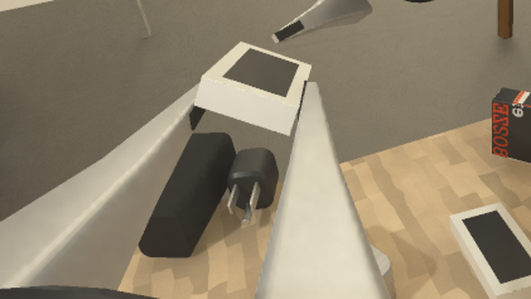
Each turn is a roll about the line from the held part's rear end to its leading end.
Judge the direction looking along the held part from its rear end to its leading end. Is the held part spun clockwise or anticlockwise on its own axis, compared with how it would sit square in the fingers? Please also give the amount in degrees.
Clockwise, 19 degrees
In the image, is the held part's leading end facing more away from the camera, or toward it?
Away
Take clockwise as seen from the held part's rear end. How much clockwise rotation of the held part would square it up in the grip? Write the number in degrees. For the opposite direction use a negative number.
-19
